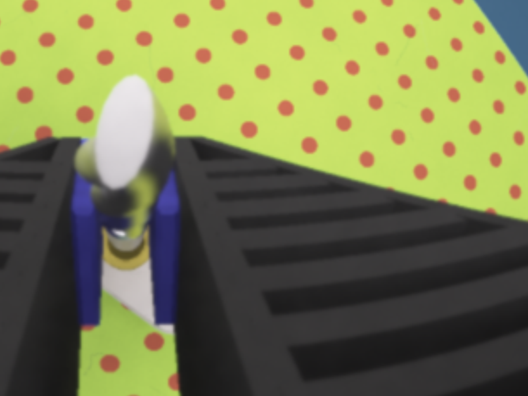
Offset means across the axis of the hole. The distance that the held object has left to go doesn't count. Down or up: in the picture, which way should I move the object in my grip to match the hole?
down
